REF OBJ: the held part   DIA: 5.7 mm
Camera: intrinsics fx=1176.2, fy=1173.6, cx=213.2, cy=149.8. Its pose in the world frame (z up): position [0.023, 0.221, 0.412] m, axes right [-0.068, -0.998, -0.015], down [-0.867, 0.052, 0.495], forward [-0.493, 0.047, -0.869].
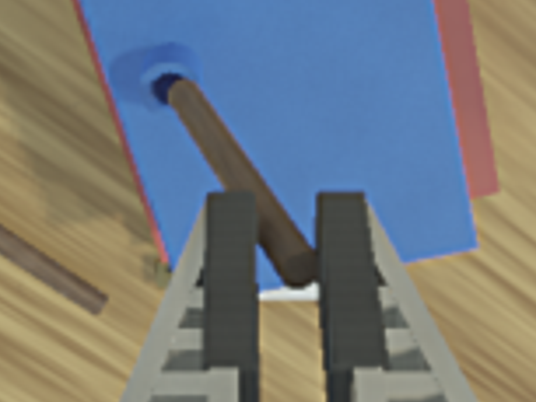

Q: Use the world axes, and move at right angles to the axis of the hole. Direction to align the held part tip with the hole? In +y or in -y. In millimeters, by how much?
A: +y, 2.4 mm

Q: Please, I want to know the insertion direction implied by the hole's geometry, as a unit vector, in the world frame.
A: [0.00, 0.00, -1.00]
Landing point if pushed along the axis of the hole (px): [184, 89]

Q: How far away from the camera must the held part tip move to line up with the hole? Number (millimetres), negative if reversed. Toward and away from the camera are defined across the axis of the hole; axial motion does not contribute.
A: 0.5
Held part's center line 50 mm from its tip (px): [287, 250]
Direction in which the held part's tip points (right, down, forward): [-0.29, -0.44, 0.85]
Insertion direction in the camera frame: [0.02, -0.50, 0.87]

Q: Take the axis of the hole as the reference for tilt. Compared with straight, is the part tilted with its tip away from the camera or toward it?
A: It's tilted with its tip away from the camera.

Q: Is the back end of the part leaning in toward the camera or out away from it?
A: toward
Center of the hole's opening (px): [170, 90]

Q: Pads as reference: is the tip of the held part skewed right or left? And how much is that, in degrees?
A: Left, 18 degrees
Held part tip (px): [184, 94]
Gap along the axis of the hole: 2.0 mm

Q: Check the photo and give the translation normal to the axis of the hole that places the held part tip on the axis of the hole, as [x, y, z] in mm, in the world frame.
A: [-0.1, 2.4, 0.0]
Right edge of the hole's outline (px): [189, 92]
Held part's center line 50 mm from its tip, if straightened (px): [169, 271]

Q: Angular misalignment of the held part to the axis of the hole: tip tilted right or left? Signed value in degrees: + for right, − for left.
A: -17

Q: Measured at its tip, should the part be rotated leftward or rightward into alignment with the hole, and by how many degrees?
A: Rightward, 17°
